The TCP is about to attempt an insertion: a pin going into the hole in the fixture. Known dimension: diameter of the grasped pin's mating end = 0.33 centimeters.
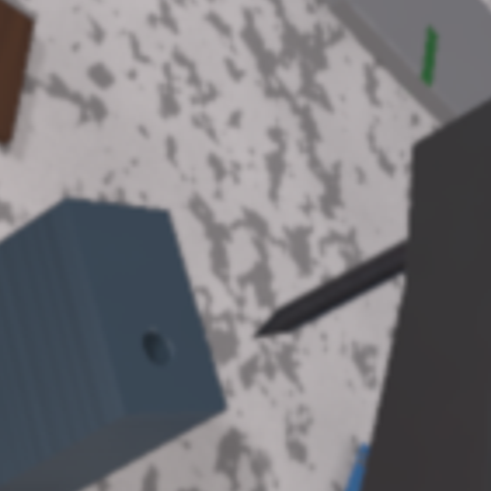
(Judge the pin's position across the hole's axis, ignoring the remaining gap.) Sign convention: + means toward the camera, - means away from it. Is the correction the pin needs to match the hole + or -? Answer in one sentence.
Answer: The correction is +.
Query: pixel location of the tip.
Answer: (253, 337)
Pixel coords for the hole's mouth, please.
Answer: (158, 347)
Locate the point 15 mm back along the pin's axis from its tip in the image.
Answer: (357, 281)
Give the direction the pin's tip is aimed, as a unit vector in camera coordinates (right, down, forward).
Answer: [-0.81, 0.45, 0.38]
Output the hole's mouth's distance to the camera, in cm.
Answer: 16.8 cm
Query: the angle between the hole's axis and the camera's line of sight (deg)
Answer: 51 degrees
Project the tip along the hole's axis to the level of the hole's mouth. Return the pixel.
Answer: (190, 373)
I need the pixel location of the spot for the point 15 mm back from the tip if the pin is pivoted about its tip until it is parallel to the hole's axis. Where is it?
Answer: (355, 278)
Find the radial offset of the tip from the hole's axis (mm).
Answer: 5.1 mm
